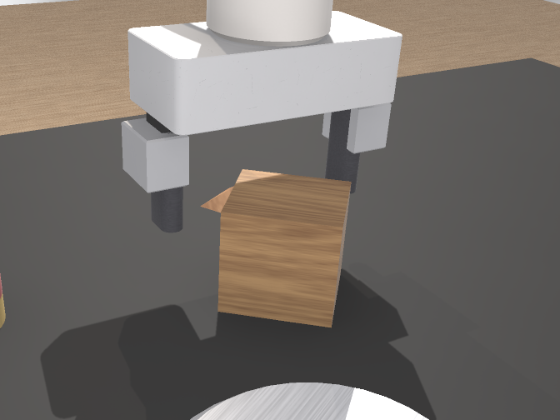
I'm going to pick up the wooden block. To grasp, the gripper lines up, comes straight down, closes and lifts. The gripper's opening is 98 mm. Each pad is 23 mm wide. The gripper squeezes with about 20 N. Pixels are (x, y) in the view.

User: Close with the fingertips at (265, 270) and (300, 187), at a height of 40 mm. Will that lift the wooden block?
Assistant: Yes
